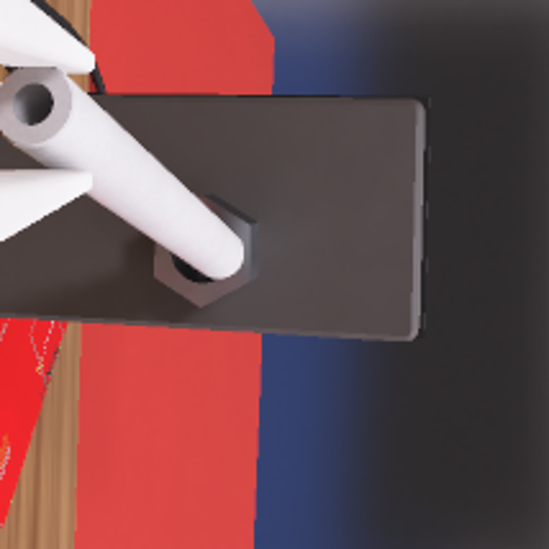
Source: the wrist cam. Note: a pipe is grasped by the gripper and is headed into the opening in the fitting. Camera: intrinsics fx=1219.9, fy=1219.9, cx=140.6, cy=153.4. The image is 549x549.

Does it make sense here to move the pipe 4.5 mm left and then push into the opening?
No. Tilt the pipe's back end 14 degrees down in the image, pivoting on its tip. Then make that move, and guide it straight in.

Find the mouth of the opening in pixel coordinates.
(201, 251)

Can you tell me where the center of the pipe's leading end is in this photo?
(218, 253)

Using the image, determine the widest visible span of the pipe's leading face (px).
51

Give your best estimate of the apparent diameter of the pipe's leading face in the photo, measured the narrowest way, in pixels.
49

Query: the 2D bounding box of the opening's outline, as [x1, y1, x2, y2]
[171, 220, 232, 283]

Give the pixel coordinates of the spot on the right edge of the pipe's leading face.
(243, 253)

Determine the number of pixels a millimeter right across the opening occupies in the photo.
4.2

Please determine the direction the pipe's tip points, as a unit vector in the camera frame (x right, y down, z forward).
[0.25, 0.23, 0.94]

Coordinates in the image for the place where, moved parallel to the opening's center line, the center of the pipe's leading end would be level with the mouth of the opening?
(220, 252)

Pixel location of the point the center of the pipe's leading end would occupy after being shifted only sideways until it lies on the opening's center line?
(199, 252)
